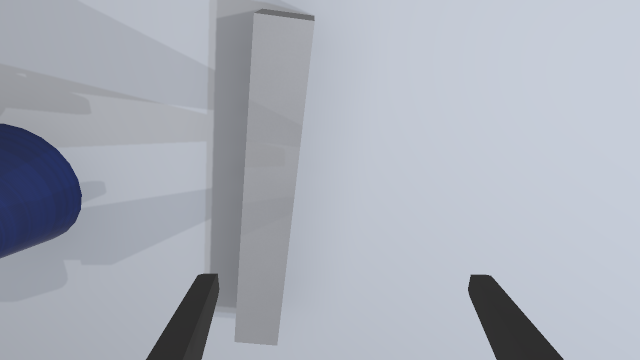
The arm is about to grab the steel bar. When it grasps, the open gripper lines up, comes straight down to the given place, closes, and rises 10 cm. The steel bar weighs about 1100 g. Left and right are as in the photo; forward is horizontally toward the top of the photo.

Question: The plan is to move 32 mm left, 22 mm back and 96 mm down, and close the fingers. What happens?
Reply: It's held firmly, and lifts cleanly.

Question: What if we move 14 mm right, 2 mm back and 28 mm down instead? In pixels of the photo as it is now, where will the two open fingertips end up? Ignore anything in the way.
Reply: (274, 235) and (480, 236)

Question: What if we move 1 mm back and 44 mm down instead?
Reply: (241, 211) and (432, 212)

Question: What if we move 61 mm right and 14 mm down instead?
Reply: (412, 253) and (637, 254)

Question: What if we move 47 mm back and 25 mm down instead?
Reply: (243, 336) and (431, 336)
